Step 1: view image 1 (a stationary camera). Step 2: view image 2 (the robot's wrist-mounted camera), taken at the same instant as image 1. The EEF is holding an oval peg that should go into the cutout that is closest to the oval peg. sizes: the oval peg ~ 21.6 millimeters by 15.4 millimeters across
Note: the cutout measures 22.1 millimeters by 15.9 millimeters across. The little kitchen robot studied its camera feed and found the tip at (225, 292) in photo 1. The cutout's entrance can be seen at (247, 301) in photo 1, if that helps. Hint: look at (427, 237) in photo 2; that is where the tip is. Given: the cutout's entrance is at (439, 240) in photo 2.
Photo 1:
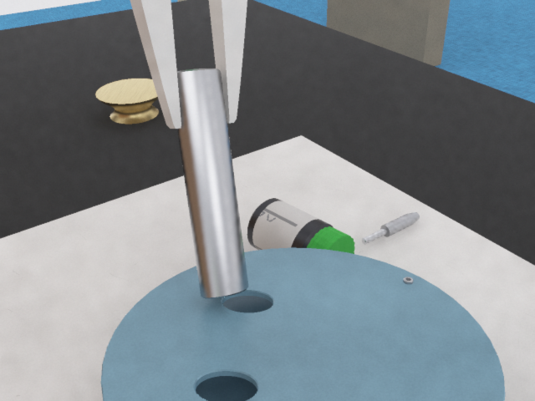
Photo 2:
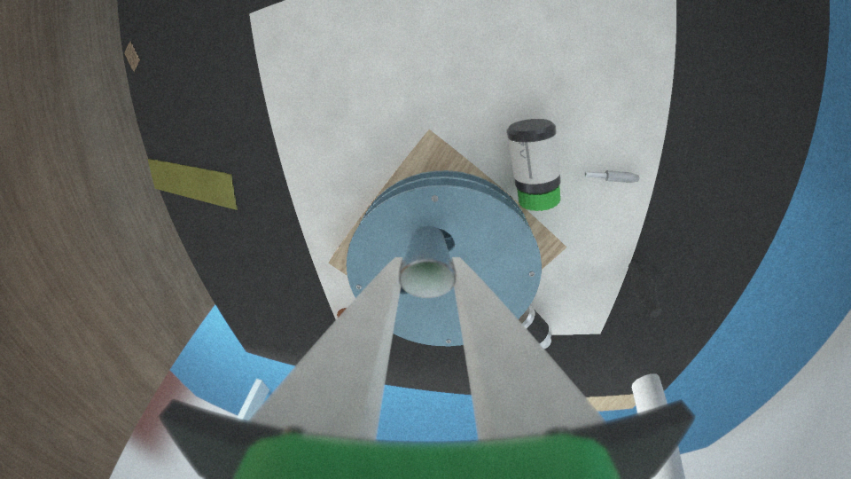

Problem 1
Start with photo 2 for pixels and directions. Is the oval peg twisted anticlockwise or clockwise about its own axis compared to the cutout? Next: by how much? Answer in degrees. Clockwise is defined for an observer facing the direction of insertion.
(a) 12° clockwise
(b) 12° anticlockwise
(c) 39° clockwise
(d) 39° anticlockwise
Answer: d

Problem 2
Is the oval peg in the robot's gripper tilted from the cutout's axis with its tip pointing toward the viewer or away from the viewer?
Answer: away

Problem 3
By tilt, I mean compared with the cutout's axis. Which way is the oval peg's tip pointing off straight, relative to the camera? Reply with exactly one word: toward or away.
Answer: away

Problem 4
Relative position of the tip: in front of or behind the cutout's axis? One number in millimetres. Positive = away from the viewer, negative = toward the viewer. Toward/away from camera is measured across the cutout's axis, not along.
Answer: -4.0

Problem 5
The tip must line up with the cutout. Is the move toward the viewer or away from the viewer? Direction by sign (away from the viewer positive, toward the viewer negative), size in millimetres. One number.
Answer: 4.0

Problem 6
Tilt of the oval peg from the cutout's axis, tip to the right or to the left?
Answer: left

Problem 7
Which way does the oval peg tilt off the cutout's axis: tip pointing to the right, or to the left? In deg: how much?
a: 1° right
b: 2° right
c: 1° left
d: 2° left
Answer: d
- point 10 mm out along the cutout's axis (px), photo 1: (247, 281)
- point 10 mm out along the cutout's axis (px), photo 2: (439, 248)
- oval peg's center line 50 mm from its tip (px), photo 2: (427, 254)
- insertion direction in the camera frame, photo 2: [0.08, -0.50, 0.86]
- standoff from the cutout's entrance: 4.7 mm
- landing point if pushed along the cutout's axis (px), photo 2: (427, 233)
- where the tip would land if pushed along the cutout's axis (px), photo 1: (225, 301)
